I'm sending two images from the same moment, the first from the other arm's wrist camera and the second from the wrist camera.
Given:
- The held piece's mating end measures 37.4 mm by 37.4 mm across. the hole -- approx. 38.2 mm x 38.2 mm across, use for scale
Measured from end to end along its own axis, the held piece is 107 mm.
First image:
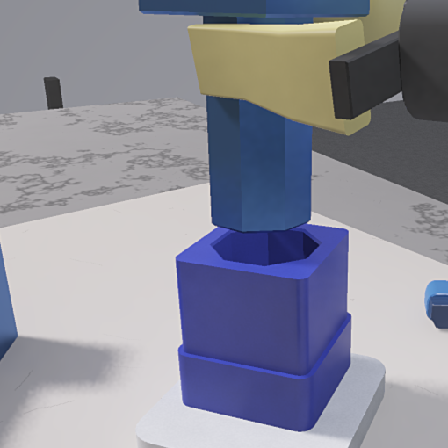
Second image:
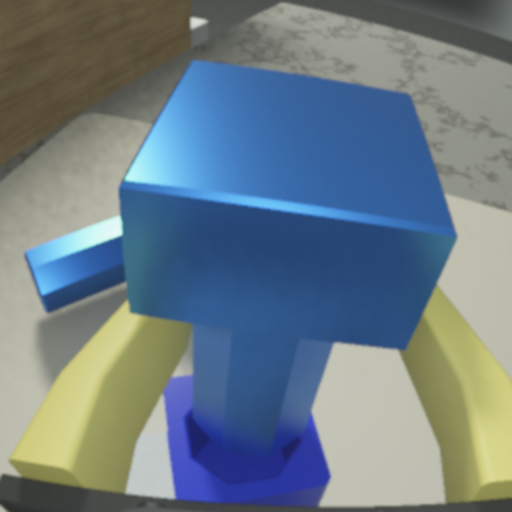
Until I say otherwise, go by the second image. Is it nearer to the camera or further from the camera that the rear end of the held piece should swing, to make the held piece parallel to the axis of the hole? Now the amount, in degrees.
1 degree nearer
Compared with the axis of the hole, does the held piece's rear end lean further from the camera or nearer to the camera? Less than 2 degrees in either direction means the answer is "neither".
neither
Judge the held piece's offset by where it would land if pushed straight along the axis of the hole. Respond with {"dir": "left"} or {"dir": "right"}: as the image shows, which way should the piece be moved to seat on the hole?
{"dir": "left"}
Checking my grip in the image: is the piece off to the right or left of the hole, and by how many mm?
Right, 2.2 mm
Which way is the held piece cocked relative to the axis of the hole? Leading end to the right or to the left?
left
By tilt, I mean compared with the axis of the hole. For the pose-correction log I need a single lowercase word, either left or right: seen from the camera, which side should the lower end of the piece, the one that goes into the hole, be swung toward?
right
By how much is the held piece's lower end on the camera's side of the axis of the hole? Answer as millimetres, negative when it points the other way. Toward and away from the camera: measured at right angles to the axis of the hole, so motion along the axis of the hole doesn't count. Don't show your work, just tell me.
-4.3
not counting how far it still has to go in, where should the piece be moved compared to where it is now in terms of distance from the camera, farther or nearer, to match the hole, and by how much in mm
nearer, 4.3 mm
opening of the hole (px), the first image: [266, 243]
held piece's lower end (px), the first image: [260, 218]
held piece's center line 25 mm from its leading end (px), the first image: [259, 154]
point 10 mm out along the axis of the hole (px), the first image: [265, 219]
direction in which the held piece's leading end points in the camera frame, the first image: [-0.01, 0.94, 0.34]
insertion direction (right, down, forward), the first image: [0.00, 0.92, 0.39]
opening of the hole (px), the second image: [242, 430]
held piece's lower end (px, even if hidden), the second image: [250, 408]
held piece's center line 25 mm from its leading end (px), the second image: [257, 366]
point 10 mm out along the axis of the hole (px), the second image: [243, 416]
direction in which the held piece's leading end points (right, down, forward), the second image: [-0.14, 0.74, 0.66]
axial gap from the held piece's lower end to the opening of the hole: 8.7 mm
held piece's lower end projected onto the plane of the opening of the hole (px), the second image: [249, 420]
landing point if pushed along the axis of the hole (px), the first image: [261, 239]
